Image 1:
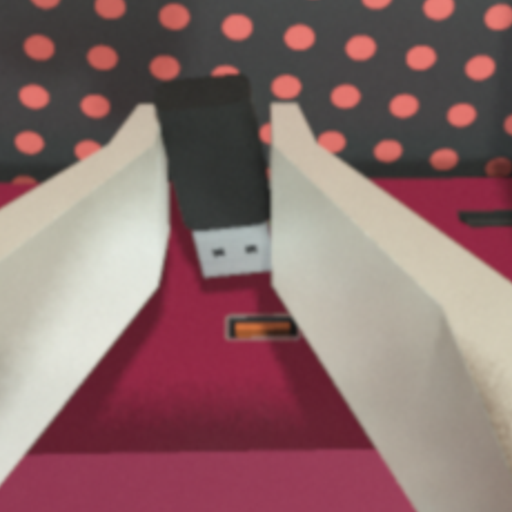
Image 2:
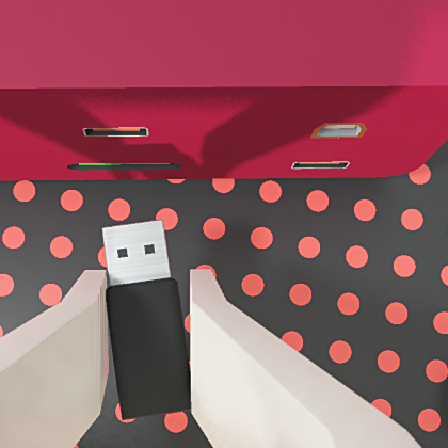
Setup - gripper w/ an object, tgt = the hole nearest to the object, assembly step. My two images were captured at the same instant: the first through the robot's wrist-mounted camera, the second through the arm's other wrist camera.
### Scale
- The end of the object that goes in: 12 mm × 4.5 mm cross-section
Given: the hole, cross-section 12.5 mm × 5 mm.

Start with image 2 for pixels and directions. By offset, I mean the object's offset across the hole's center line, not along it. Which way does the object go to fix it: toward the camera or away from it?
Away from the camera, 4.4 mm.

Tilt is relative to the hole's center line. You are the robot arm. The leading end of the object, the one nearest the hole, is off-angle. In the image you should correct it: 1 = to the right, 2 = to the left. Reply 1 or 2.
1

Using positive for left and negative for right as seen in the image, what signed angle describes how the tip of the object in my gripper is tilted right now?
7°

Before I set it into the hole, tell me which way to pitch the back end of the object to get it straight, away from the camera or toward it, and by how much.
Away from the camera by 3°

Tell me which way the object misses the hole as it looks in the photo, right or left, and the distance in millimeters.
Right, 3.3 millimeters
